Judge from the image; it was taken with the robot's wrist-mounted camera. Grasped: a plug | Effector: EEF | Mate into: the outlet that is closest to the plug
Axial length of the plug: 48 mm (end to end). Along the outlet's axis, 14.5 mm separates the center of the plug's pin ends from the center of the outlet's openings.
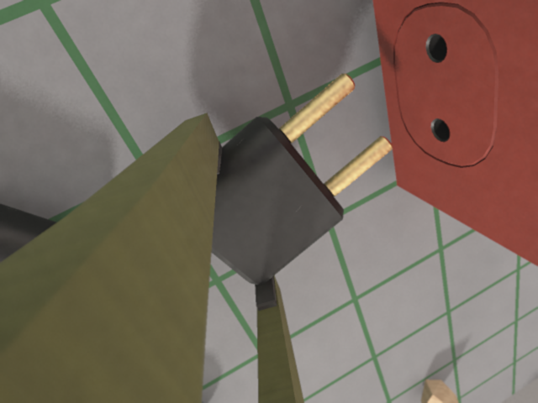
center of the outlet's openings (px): [438, 92]
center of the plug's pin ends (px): [369, 112]
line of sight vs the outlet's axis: 51 degrees
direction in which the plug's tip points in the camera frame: [0.76, -0.64, -0.10]
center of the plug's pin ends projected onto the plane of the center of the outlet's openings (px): [421, 89]
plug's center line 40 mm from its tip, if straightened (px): [211, 183]
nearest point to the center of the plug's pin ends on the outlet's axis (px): [383, 116]
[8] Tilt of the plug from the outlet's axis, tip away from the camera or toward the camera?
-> toward
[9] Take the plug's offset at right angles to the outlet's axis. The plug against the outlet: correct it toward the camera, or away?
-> toward the camera
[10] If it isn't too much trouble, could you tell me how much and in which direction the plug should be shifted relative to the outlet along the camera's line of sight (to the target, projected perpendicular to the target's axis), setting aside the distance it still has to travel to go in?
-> 4.8 mm toward the camera
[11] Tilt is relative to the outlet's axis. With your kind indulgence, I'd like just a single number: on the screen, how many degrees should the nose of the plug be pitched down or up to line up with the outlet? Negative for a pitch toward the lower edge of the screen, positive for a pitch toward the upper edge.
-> -16°
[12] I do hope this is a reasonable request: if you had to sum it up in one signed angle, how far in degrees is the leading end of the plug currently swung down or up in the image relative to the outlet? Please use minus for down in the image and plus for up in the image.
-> +16°
